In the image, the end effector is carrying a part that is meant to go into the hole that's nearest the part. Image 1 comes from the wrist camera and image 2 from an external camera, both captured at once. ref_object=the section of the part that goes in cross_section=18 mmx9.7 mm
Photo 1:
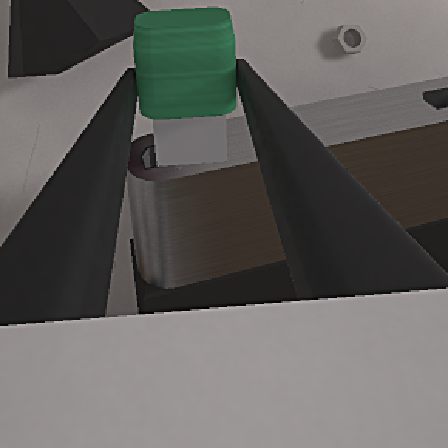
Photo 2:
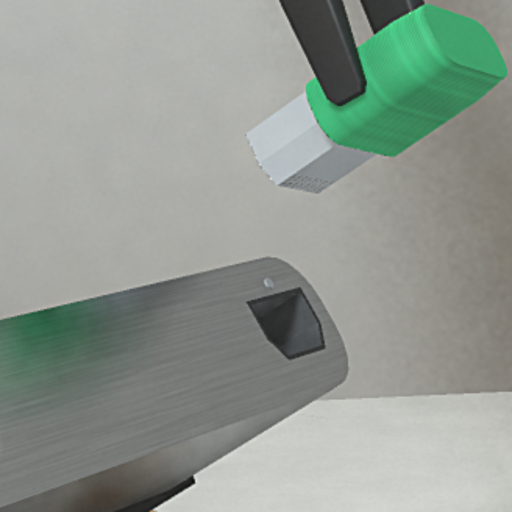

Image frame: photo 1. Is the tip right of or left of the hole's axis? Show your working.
Tip at (191, 153), hole at (172, 152)
Gap along the axis ≈ 14.4 mm
Pushed straight in, it lands at (194, 198)
Its miss has a component of 18.9 px right
Scale that way ≈ 3.45 px/mm
Offset = 18.9 / 3.45 = 5.5 mm
=> right
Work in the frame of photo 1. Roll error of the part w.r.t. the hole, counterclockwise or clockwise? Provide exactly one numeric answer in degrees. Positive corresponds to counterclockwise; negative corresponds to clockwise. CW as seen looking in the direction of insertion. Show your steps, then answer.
Across its tip, its midline runs from (157, 155) to (225, 151)
Matched to the hole, that would run from (158, 160) to (224, 147)
So it's rolled about 13° clockwise
=> -13
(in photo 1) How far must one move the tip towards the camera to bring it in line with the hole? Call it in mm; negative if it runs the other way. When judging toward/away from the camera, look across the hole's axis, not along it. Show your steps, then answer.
Photo 1: tip at (191, 153), hole at (172, 152)
Photo 2: tip at (285, 165), hole at (290, 324)
Let g be the gap along the axis, d the offset away from photo 1's camera, and s the offset to the right in photo 1
s ≈ 5.5 mm
In photo 1 it looks -0.7 mm out along the axis: 0.83 g + 0.56 d - 0.01 s = -0.7
In photo 2 it looks -22.8 mm across the axis (down is positive): 0.94 d - 0.33 s = -22.8
Solving: g = 14.3 mm, d = -22.3 mm
=> -22.3
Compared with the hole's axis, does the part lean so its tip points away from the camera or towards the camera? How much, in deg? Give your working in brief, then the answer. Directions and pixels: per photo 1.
If it were straight, the part would be seen about 56° from end-on
It's seen about 56° from end-on
Its rear end leans 56 - 56 = 0°
=> 0 degrees
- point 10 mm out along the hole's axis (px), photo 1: (169, 124)
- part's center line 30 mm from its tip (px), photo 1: (184, 49)
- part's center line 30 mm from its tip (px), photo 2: (425, 69)
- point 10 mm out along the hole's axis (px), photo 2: (335, 295)
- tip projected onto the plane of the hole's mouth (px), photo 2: (223, 209)
